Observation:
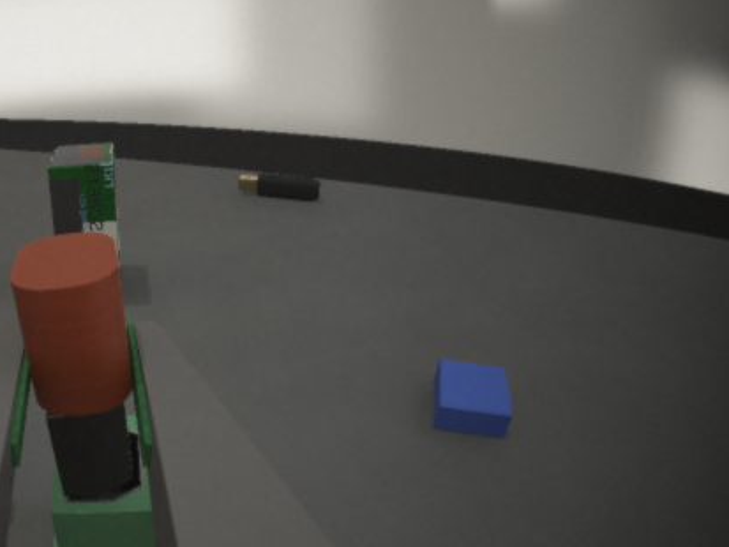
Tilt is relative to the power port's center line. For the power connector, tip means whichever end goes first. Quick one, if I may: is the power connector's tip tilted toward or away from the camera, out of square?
Toward

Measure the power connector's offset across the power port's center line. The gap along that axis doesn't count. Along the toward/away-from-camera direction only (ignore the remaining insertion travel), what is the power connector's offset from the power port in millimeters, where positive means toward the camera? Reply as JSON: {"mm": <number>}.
{"mm": 0.9}

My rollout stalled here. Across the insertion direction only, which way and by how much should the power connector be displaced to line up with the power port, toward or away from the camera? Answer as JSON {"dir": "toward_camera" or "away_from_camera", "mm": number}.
{"dir": "away_from_camera", "mm": 0.9}

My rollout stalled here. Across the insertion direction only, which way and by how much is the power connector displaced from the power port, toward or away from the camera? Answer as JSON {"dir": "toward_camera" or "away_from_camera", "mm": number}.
{"dir": "toward_camera", "mm": 0.9}

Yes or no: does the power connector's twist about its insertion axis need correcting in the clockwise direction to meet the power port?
Yes

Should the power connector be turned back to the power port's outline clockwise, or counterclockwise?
clockwise

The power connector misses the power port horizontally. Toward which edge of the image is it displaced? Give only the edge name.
left

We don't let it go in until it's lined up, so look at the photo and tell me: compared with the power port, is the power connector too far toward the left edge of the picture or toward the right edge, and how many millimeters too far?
Toward the left edge, 1.2 mm

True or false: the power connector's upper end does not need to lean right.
false

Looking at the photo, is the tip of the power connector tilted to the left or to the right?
To the right.

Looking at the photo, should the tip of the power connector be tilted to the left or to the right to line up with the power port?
To the left.
